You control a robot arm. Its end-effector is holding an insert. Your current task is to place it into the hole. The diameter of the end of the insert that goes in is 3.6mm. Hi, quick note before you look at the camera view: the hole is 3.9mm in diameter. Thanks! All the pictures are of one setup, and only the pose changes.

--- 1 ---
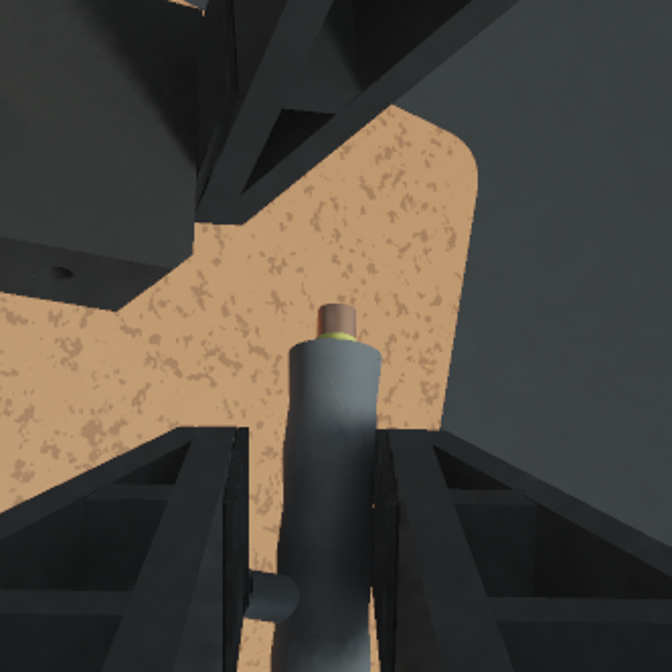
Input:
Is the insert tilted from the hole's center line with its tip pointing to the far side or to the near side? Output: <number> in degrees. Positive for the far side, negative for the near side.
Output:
+5
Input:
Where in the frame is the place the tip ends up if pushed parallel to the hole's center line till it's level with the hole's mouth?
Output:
(337, 279)
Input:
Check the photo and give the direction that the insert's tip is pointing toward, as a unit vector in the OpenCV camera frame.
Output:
[0.05, -0.93, 0.35]

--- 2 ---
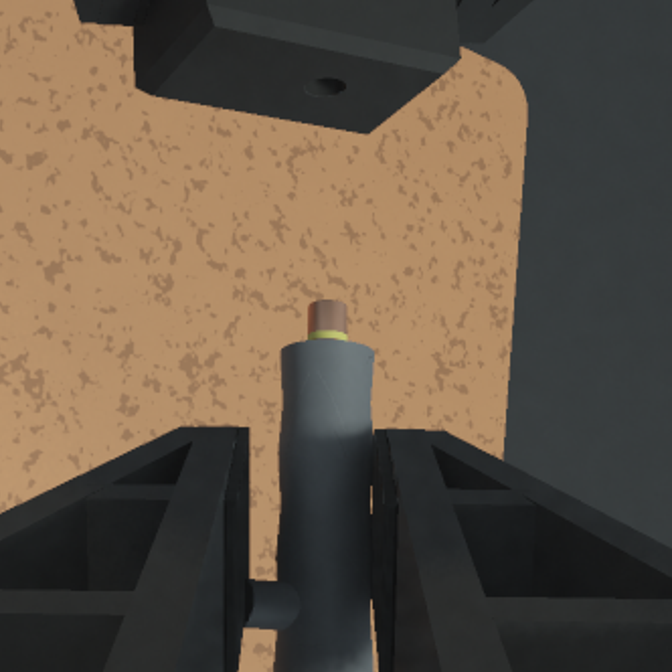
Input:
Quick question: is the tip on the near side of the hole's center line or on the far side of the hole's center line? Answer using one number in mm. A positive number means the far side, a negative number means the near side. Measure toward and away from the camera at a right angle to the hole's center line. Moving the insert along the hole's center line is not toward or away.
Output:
-3.3
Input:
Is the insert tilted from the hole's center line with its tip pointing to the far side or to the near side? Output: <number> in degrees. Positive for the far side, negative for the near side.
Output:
0
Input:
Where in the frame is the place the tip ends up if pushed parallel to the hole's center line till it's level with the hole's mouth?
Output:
(312, 73)
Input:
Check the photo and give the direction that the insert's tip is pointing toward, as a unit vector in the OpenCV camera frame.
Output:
[0.01, -0.96, 0.27]

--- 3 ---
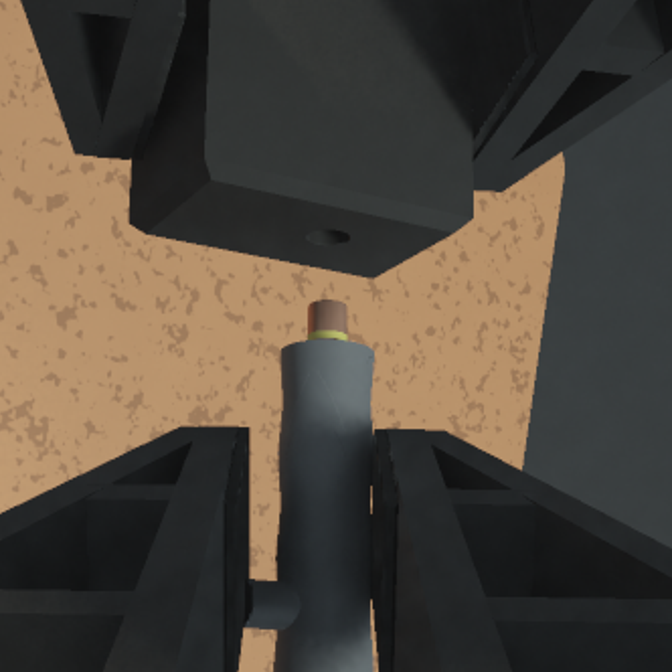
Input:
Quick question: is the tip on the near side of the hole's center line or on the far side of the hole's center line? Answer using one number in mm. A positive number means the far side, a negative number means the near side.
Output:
0.0
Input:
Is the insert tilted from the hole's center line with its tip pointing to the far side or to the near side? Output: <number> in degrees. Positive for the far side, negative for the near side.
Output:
0
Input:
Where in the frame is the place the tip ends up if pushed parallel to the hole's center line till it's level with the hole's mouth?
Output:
(328, 237)
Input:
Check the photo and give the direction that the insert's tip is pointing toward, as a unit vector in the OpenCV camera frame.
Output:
[0.01, -0.96, 0.27]

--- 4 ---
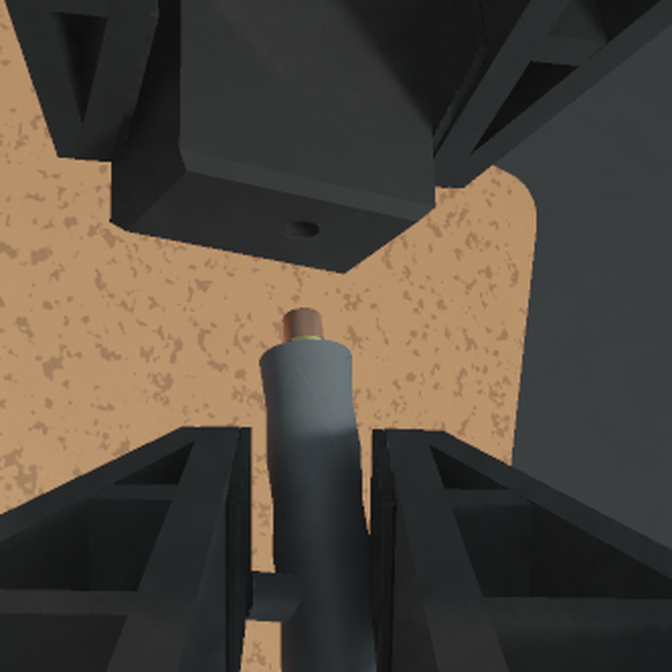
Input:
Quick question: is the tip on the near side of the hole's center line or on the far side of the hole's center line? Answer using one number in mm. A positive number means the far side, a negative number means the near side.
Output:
-3.5
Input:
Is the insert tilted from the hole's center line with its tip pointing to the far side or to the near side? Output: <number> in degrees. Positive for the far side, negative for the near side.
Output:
+7
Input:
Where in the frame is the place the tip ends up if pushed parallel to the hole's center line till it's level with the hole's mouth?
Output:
(300, 215)
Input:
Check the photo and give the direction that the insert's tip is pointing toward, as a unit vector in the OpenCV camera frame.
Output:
[-0.08, -0.90, 0.43]

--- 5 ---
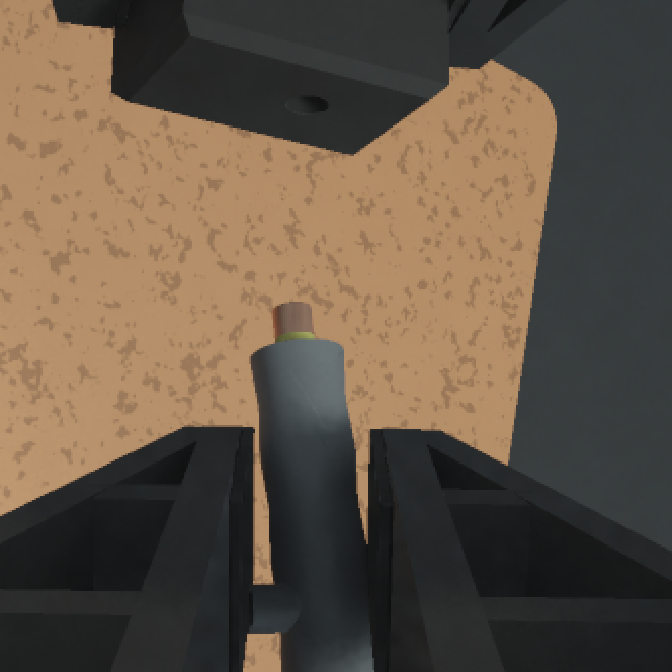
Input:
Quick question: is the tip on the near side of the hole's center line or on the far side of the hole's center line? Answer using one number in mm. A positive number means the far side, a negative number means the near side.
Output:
+1.5
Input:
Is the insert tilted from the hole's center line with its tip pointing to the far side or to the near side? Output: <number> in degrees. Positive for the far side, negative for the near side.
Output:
+2
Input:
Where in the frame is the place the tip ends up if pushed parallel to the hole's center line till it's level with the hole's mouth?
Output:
(295, 112)
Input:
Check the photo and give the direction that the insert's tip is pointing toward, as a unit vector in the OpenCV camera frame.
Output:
[-0.11, -0.95, 0.31]

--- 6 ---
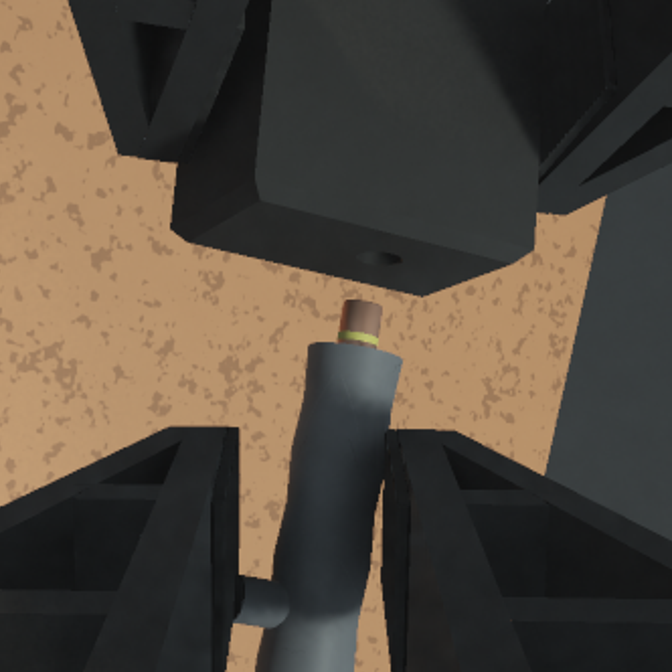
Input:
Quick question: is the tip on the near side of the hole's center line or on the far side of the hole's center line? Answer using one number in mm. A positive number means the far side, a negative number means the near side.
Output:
+3.8
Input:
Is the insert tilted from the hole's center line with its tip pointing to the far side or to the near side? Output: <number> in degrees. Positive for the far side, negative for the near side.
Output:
-4
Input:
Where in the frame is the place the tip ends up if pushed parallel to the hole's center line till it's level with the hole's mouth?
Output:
(366, 270)
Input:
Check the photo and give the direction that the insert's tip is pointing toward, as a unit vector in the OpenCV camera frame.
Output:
[0.16, -0.98, 0.15]

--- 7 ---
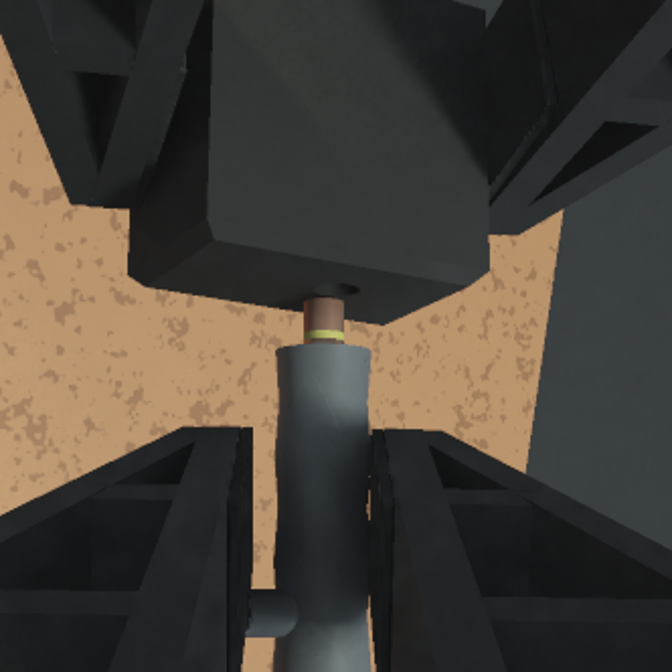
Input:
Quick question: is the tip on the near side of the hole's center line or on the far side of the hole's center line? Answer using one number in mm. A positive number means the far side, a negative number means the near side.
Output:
+2.3
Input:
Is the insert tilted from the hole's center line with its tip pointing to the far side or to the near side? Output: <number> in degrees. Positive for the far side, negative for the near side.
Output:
-6
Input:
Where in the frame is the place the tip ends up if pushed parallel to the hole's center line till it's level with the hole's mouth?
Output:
(323, 297)
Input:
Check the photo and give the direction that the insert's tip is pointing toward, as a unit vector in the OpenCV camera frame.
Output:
[0.01, -0.99, 0.14]

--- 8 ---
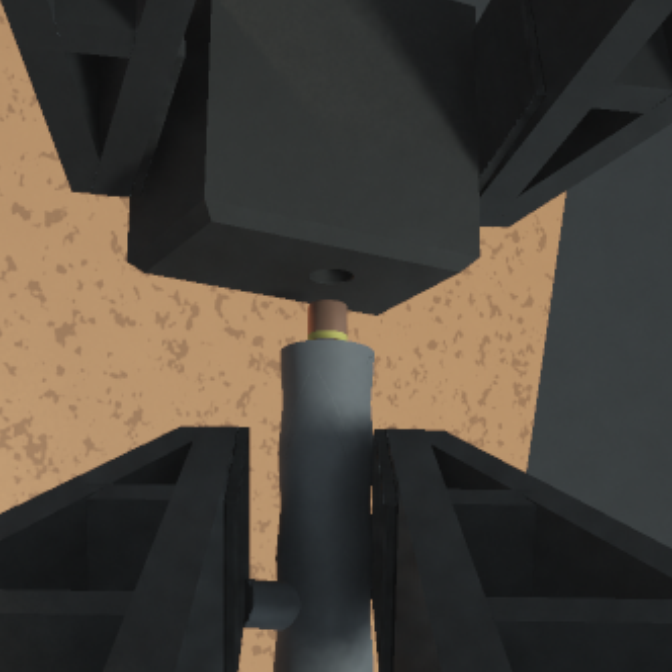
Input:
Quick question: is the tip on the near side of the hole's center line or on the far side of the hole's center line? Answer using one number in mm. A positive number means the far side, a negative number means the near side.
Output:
+2.0
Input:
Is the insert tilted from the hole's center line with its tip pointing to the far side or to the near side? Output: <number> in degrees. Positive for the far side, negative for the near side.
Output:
0
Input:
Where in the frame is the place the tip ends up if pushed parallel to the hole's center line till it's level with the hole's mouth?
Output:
(327, 283)
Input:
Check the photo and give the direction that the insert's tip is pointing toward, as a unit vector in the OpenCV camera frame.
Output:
[0.01, -0.96, 0.27]
